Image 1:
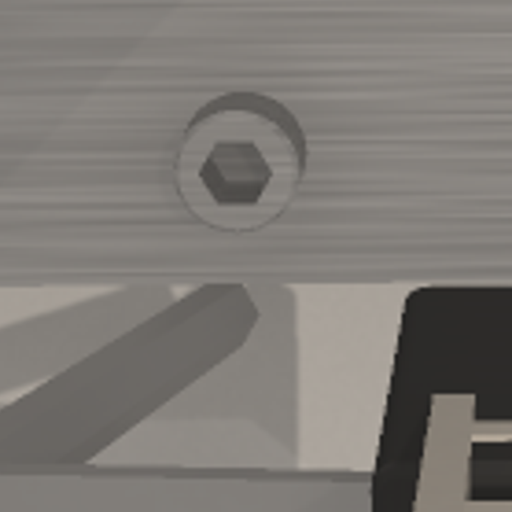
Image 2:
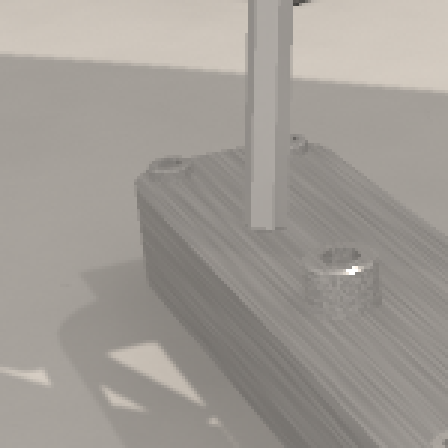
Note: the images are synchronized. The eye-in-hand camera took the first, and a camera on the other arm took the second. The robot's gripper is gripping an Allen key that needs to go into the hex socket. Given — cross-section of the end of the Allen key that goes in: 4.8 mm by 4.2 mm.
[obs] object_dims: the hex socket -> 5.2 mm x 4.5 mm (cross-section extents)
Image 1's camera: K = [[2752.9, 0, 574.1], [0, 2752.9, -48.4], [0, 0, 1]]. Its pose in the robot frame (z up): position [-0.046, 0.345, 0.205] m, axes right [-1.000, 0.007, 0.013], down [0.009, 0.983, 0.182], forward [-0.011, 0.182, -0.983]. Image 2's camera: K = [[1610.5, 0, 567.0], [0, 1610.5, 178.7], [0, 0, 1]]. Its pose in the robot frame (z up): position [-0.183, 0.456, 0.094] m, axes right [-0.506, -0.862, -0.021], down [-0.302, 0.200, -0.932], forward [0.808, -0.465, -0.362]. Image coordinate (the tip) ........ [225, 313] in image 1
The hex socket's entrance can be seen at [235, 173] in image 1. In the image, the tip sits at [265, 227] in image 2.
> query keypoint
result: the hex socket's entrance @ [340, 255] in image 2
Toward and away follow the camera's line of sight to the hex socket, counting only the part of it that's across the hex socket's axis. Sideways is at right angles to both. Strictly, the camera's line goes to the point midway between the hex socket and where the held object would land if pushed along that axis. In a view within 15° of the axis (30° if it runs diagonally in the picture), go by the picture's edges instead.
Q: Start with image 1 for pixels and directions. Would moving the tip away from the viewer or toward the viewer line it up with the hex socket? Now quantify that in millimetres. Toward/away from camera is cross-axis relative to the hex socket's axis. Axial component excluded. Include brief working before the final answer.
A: Image 1: tip at [225, 313], hex socket at [235, 173]
Image 2: tip at [265, 227], hex socket at [340, 255]
Let g be the gap along the axis, d the offset away from image 1's camera, and s the offset to the right in image 1
s ≈ 2.8 mm
In image 1 it looks 9.0 mm out along the axis: 0.28 g + 0.96 d - 0.02 s = 9.0
In image 2 it looks 3.8 mm out along the axis: 0.92 g + 0.01 d - 0.4 s = 3.8
Solving: g = 5.3 mm, d = 7.9 mm
=> 7.9 mm toward
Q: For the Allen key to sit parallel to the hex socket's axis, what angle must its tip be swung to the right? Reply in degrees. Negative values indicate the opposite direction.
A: -9
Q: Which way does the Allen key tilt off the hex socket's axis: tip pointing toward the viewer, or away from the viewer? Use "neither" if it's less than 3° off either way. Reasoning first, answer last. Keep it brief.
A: Tip at [225, 313]
30 mm back along its center line: [106, 394]
If it were straight, that would be at [167, 476]
The difference has a component of 52.7 px toward the viewer
At about 16.64 px/mm, that's 52.7 / 16.64 = 3.2 mm
Its back end leans asin(3.2 / 30) = 6° that way, so its tip points away from the viewer
=> Away
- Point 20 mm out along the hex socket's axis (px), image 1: [200, 257]
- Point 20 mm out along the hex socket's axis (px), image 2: [326, 88]
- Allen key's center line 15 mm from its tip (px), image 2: [268, 92]
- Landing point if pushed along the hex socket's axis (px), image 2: [269, 271]
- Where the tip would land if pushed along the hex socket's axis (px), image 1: [234, 289]
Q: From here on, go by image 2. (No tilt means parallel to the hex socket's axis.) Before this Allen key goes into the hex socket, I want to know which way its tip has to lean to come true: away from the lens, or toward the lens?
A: Away from the lens
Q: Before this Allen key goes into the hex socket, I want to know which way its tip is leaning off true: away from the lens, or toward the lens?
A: Toward the lens
